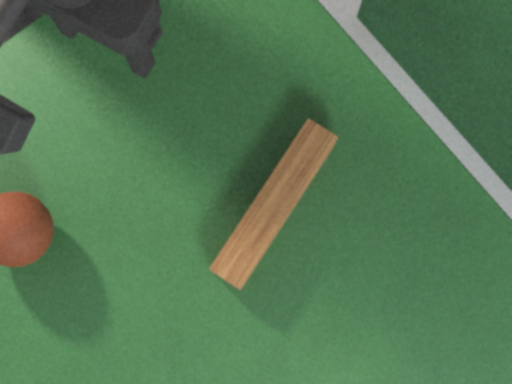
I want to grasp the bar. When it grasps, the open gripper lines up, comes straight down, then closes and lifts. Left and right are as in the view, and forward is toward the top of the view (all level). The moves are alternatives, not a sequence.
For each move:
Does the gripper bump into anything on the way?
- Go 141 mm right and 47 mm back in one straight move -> No.
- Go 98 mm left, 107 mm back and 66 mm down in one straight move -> Yes.
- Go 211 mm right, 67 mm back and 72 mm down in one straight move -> No.
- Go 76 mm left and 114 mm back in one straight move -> No.
